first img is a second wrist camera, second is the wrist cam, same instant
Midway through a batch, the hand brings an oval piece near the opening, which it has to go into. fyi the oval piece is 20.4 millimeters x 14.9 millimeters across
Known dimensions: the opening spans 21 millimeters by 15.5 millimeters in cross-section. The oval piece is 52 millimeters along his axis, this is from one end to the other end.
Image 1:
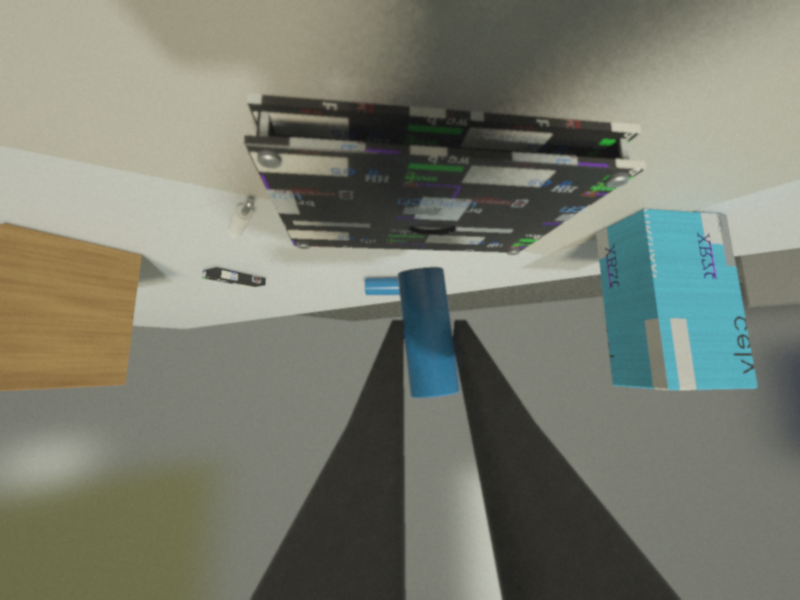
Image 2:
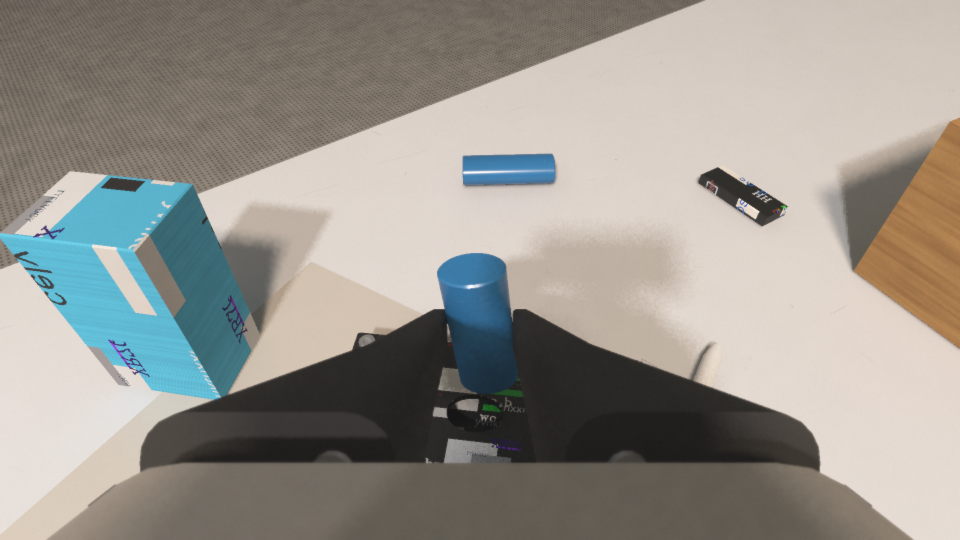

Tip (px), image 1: x=420, y=270
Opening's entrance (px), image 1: x=432, y=229
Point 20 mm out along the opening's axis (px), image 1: x=433, y=274
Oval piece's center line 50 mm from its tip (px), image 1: x=434, y=388
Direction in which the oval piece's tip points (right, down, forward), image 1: [-0.11, -0.98, 0.15]
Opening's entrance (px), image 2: x=474, y=413
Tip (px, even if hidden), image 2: x=489, y=377
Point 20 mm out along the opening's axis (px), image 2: x=473, y=382
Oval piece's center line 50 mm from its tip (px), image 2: x=472, y=274
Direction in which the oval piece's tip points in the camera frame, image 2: [0.11, 0.73, 0.68]
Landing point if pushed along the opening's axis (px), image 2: x=488, y=403
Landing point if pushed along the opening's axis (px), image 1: x=419, y=232

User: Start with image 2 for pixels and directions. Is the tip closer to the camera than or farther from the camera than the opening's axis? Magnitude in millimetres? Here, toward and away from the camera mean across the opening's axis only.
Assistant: Farther, 3.9 mm

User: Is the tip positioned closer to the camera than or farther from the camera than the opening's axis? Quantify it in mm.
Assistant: Farther, 3.9 mm

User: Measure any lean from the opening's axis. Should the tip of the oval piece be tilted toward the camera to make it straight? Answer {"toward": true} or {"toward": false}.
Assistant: {"toward": false}

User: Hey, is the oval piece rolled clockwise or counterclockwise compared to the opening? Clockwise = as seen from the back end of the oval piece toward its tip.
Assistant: Counterclockwise

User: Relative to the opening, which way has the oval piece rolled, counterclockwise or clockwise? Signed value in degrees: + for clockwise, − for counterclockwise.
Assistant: -7

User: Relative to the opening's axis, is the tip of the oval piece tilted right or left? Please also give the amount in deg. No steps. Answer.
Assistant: Right, 6°
